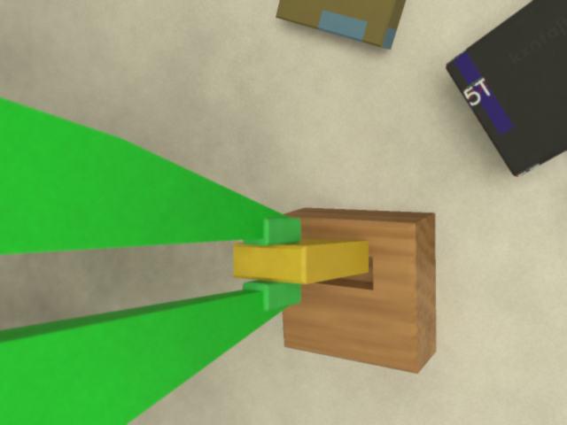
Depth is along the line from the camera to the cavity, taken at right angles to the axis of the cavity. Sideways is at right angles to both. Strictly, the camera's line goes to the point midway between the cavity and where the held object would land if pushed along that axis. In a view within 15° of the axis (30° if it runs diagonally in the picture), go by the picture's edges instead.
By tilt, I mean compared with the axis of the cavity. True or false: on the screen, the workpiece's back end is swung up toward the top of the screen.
True
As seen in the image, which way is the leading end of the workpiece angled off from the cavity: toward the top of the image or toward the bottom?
bottom
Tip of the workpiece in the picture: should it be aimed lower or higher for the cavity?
higher
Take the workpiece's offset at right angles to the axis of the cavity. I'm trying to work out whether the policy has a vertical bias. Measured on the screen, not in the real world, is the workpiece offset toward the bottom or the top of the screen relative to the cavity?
Top
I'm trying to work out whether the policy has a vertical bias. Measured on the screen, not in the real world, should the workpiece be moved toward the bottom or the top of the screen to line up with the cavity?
Bottom
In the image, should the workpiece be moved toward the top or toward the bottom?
Bottom
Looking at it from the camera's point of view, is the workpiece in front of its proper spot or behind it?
front
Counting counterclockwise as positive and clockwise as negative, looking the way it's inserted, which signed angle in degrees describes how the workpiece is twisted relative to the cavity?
3°
